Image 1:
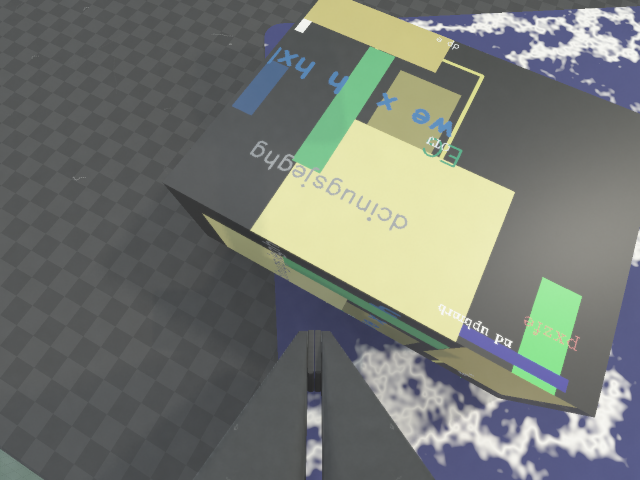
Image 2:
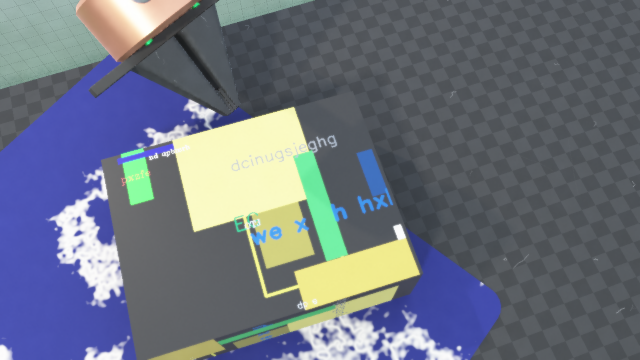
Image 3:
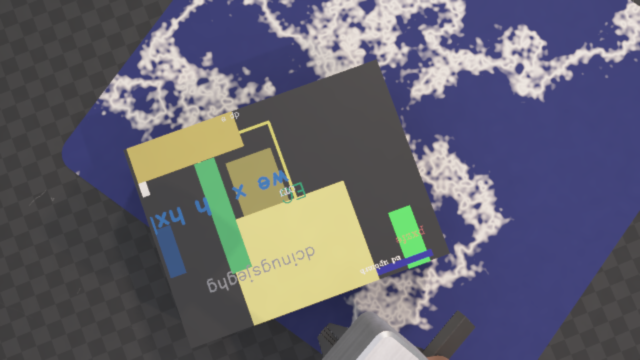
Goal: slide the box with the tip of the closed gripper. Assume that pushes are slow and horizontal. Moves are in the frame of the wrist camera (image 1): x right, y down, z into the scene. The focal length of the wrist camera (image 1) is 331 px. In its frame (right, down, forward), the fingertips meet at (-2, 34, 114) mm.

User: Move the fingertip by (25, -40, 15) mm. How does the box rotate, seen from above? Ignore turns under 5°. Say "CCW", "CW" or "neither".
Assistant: neither

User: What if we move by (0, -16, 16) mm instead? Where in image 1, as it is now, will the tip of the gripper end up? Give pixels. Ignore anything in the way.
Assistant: (315, 287)

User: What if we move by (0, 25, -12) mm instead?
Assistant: (313, 431)
